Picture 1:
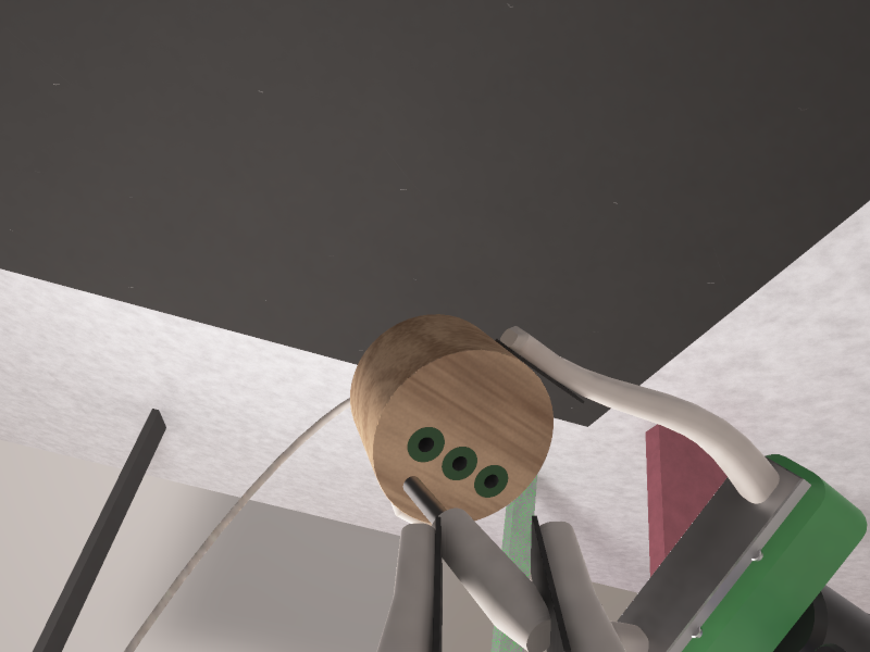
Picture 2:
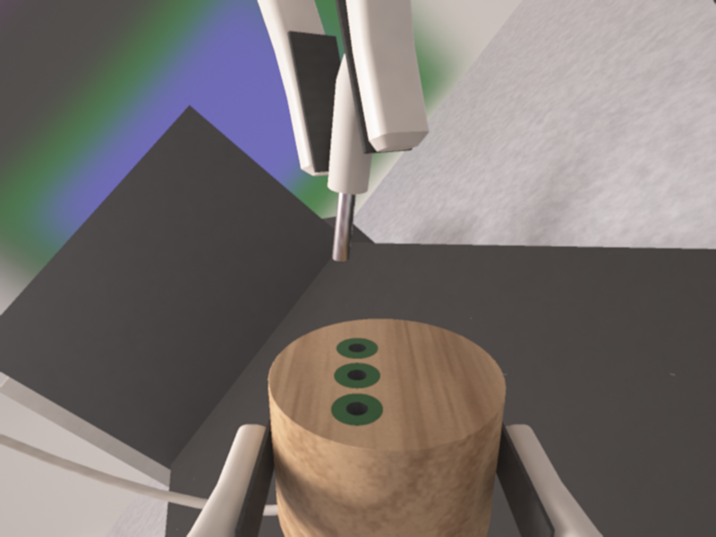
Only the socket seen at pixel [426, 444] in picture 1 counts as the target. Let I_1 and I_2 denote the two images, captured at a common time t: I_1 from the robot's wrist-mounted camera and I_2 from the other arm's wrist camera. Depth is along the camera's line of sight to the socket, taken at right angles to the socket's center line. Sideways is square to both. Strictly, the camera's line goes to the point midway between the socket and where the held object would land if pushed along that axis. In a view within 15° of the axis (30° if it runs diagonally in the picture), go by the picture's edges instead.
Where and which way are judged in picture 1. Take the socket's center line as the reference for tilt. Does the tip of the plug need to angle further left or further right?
Further right

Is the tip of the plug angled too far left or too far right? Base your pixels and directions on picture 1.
Too far left

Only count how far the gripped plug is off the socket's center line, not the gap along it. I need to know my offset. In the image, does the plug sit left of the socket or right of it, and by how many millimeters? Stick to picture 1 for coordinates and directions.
Left of it, 7.5 mm

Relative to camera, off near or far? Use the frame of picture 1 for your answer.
Near
